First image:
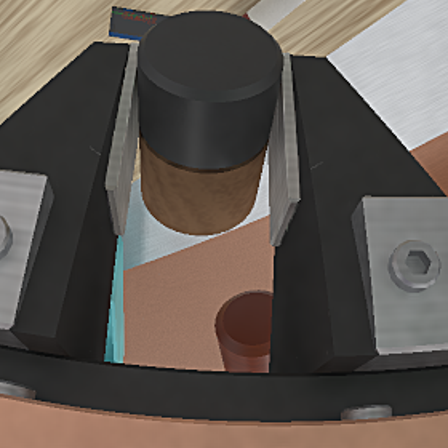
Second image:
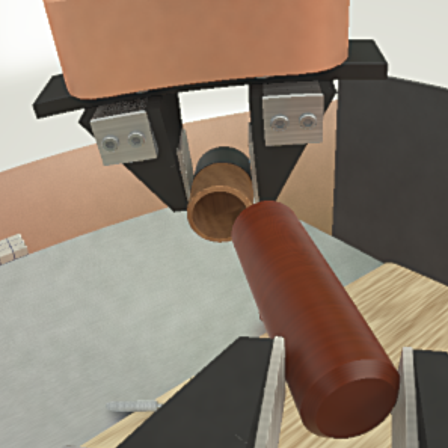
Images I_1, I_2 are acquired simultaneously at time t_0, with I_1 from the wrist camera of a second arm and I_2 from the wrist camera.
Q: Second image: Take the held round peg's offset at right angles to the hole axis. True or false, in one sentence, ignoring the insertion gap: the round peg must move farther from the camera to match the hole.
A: True, it must move farther from the camera.

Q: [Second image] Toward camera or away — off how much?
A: 14.0 mm toward the camera.

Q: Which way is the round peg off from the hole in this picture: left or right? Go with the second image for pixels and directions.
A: right

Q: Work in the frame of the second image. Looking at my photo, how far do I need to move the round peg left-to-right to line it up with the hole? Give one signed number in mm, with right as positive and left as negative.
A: -12.8 mm

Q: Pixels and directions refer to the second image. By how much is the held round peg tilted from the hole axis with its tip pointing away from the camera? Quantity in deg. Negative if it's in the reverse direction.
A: 7

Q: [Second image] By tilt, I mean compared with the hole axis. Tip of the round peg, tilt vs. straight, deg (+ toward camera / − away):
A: -7°

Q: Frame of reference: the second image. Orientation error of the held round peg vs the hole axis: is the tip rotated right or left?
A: Left
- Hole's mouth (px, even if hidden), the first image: (198, 189)
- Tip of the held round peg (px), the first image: (254, 318)
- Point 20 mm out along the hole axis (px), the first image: (193, 245)
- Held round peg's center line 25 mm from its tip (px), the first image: (260, 365)
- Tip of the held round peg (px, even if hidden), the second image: (263, 229)
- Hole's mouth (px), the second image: (220, 215)
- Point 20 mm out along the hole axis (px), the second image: (217, 250)
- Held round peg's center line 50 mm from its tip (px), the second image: (324, 346)
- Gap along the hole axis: 29.7 mm
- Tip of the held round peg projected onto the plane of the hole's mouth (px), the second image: (261, 178)
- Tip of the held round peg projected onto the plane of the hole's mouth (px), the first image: (278, 248)
